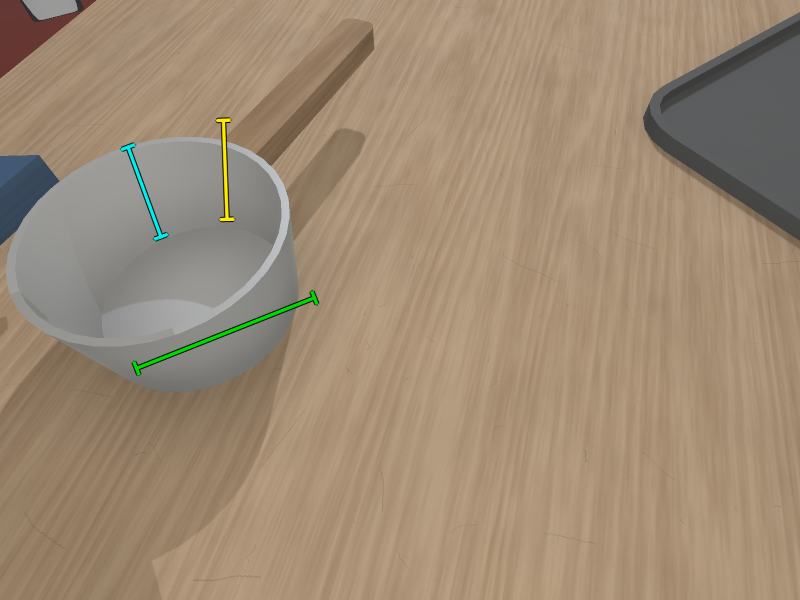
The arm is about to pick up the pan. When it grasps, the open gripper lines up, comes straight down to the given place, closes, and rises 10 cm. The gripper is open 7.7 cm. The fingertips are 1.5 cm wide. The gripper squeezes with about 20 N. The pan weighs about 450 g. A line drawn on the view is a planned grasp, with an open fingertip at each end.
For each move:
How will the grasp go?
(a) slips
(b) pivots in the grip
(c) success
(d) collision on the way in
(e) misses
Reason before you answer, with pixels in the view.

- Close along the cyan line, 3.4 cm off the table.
Open fingertips: (128, 147) and (160, 236)
Way in: clear.
The fingers overlap it by 2.5 cm from their tips.
Width at the pads: 0.6 cm
Once gripped, the pads press on it about 10° from head-on.
Weight: about 450 g
Center of mass: (196, 258), 5.1 cm horizontally from the middle of where it's gripped
The pads can hold that.
Answer: c
